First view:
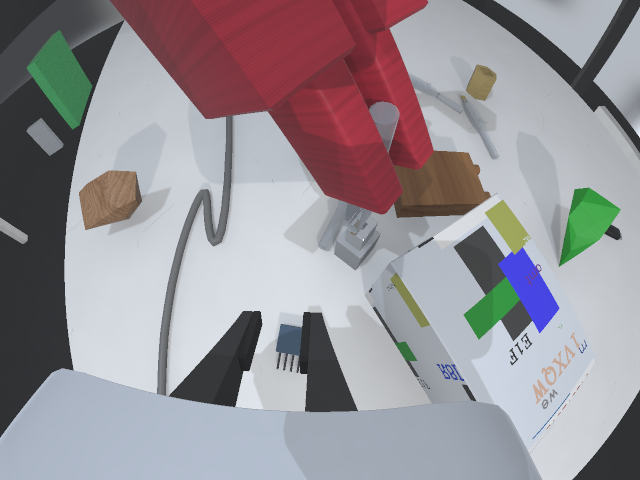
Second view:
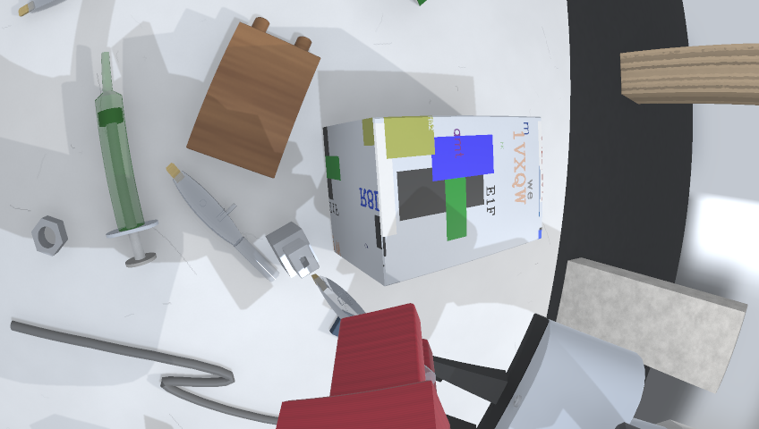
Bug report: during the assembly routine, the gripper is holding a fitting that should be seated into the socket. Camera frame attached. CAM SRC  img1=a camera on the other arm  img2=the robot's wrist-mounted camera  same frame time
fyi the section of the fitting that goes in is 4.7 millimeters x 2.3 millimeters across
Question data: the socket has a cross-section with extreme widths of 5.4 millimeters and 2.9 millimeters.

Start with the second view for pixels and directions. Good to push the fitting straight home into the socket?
Not yet. Swing the fitting's back end 4.2 deg to the left and 4.8 deg toward the top of the picture, pivoting on its leading end. Move the fitting 2.9 mm to the left and 6.2 mm toward the top of the picture. Then slide it straight in.
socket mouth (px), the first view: (363, 225)
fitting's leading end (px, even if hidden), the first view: (355, 232)
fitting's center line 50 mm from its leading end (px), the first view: (369, 175)
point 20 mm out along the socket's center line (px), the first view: (370, 203)
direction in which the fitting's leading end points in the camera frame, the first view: [0.03, 0.30, 0.95]
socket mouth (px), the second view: (304, 261)
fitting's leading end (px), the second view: (314, 277)
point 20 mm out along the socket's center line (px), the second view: (319, 276)
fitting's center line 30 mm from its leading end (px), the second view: (346, 308)
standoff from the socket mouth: 3.8 mm
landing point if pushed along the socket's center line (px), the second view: (311, 274)
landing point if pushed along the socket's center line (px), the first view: (354, 235)

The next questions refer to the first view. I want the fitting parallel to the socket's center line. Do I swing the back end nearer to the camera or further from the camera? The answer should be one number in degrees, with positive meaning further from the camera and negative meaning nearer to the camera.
6.4

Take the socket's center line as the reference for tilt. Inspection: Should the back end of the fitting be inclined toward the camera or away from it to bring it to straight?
The back end should be inclined 6.4° away from the camera.
